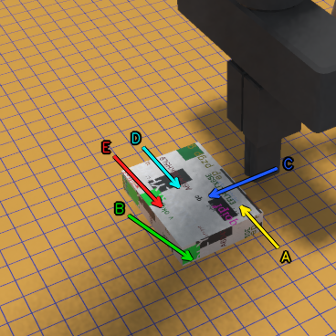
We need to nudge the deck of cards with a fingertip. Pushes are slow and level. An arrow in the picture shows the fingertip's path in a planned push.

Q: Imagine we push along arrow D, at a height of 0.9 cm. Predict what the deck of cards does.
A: It slides along with almost no turn.
